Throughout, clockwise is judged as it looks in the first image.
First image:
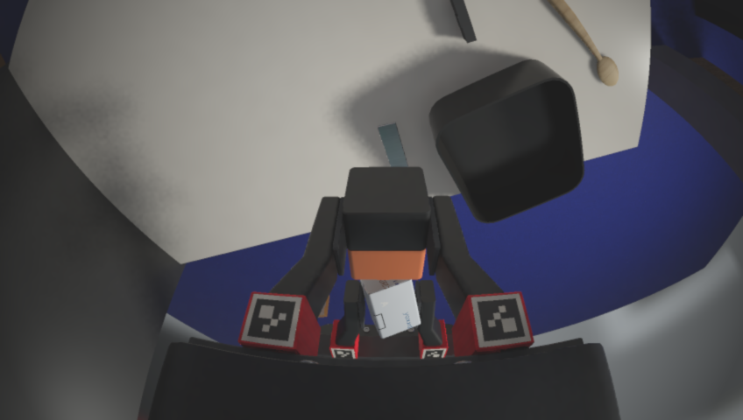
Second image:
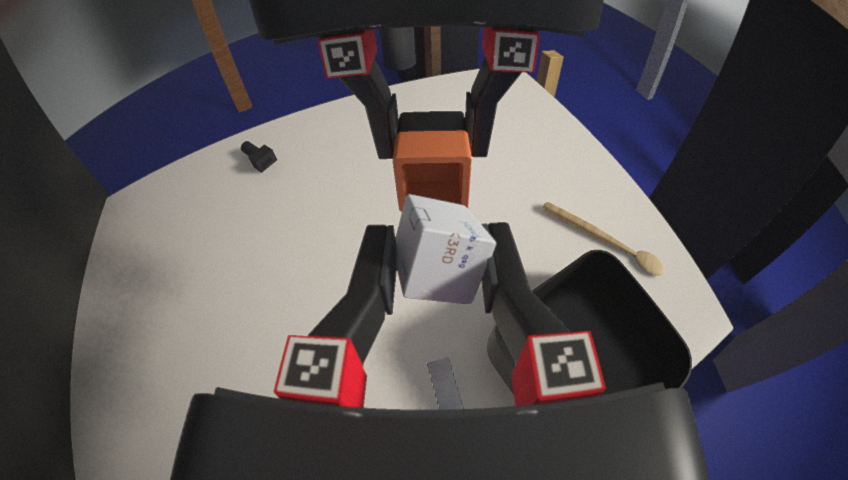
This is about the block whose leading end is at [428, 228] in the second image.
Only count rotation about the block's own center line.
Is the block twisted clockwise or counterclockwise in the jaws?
counterclockwise
